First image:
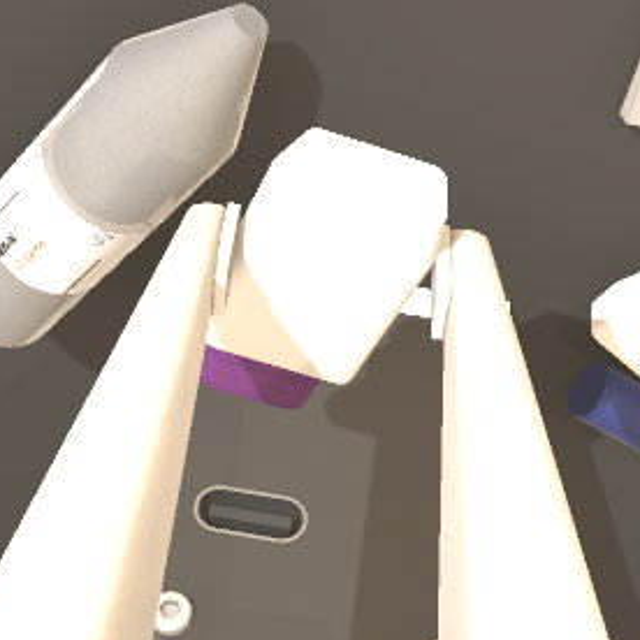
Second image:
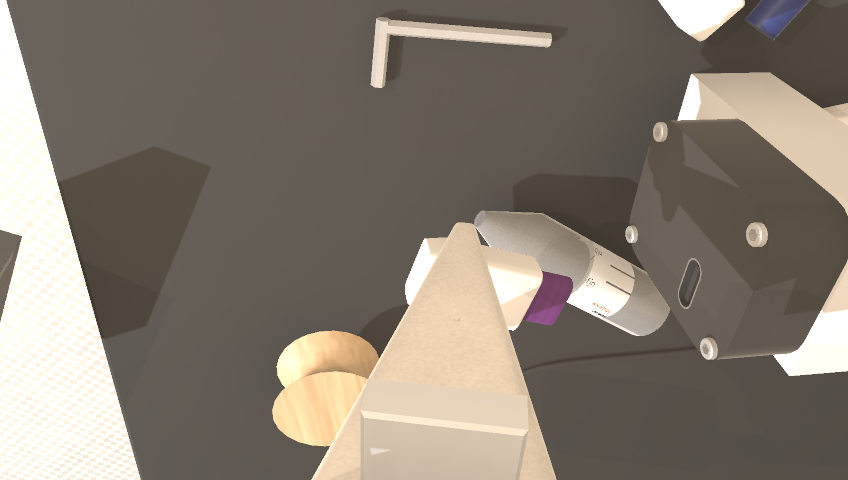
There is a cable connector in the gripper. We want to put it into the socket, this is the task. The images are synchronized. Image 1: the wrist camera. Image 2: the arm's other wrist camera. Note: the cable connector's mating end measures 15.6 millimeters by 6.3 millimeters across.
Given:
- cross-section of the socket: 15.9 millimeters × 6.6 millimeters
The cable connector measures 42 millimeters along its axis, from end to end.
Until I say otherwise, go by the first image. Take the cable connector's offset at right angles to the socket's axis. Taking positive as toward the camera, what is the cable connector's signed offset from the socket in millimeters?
+4.5 mm
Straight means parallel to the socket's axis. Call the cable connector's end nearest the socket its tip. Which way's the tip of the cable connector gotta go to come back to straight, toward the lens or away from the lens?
Toward
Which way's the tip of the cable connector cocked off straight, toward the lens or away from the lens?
Away
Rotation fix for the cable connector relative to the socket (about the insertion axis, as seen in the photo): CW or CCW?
CW
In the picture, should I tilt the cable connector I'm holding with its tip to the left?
No
